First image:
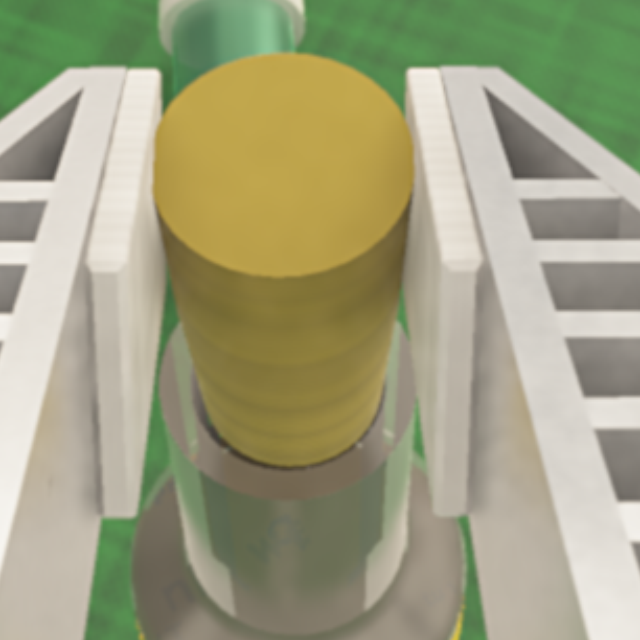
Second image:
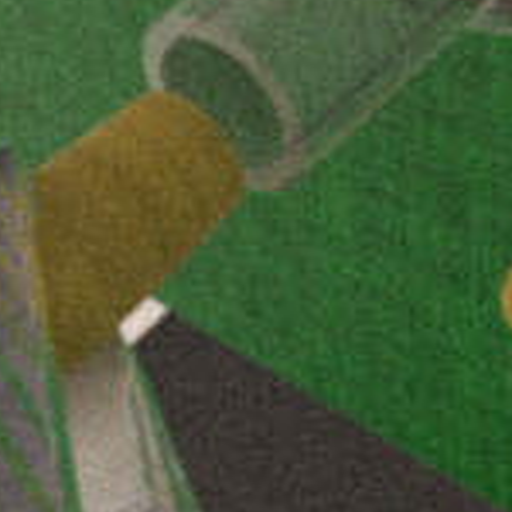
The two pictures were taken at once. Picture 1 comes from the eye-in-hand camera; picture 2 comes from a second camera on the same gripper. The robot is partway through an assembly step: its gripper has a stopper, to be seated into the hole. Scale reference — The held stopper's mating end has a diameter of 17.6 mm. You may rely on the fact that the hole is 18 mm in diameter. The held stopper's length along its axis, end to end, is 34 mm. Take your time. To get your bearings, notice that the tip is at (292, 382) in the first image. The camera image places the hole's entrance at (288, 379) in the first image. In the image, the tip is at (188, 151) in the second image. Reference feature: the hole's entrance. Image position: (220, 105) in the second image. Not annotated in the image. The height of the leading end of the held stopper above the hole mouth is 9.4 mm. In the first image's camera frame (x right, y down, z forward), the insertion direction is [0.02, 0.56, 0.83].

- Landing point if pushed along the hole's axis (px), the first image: (294, 429)
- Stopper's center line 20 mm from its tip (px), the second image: (55, 265)
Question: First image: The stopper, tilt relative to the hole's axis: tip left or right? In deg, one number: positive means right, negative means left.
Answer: 0.0
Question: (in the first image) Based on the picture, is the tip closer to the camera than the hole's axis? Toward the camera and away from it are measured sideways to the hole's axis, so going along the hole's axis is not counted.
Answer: Yes
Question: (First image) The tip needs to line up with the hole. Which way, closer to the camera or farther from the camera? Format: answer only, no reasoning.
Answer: Farther
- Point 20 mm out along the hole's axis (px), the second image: (96, 211)
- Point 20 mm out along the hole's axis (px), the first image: (282, 269)
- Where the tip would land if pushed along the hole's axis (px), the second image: (247, 100)
